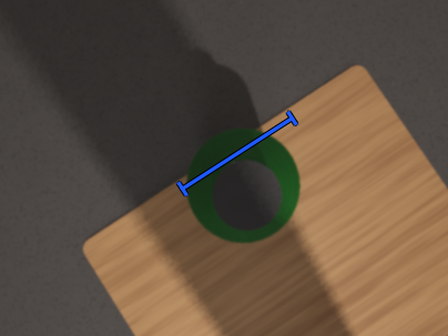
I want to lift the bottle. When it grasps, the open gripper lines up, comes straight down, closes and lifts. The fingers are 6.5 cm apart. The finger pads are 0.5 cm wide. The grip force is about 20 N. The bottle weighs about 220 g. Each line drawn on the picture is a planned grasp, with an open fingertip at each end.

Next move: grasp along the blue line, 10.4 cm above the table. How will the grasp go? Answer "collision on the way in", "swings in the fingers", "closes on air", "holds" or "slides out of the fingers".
slides out of the fingers
